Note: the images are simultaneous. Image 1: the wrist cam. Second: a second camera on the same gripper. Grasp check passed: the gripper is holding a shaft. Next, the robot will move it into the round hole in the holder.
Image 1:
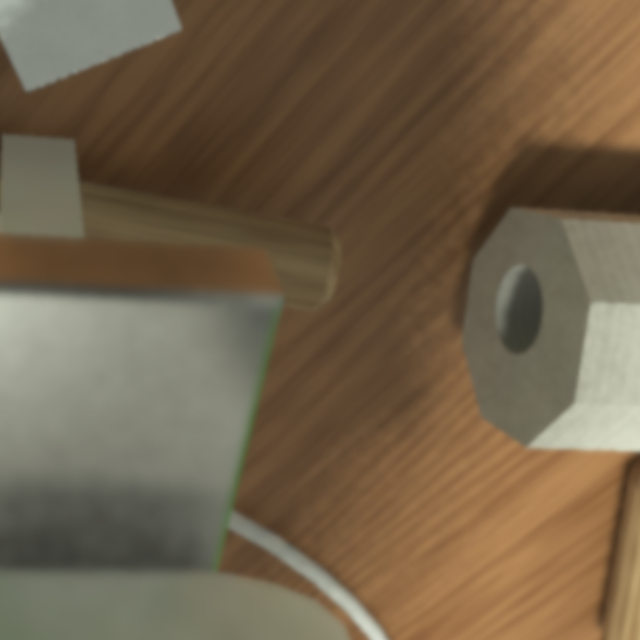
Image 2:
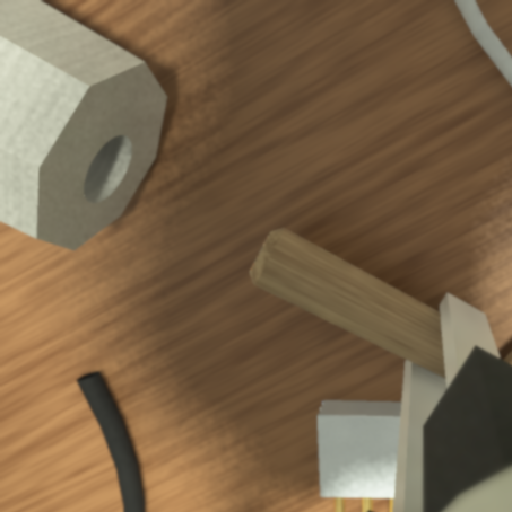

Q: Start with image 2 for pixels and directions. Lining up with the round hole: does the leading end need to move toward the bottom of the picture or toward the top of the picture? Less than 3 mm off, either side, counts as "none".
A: none
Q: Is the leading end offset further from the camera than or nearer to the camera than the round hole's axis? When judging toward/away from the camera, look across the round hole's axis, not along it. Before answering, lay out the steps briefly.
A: Image 2: leading end at [260, 251], round hole at [108, 169]
Image 1: leading end at [332, 270], round hole at [518, 309]
Let g be the gap along the axis, d the offset away from image 2's camera, and s the offset downward in image 2
s ≈ 0.2 mm
In image 2 it looks 30.9 mm out along the axis: 0.93 g + 0.38 d = 30.9
In image 1 it looks -4.9 mm across the axis (down is positive): -0.78 d - 0.62 s = -4.9
Solving: g = 30.7 mm, d = 6.1 mm
Final answer: further
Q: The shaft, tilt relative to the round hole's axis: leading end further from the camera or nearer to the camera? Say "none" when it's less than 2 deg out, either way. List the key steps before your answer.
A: If it were straight, the shaft would be seen about 82° from end-on
It's seen about 92° from end-on
Its back end leans 92 - 82 = 10° further from the camera, so its leading end points nearer to the camera
Final answer: nearer
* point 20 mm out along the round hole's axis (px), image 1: [402, 304]
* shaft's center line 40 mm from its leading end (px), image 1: [91, 227]
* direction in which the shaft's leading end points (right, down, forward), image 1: [0.98, 0.18, 0.02]
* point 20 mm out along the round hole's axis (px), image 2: [206, 222]
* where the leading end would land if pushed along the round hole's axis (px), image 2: [120, 177]
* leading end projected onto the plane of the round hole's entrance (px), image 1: [508, 280]
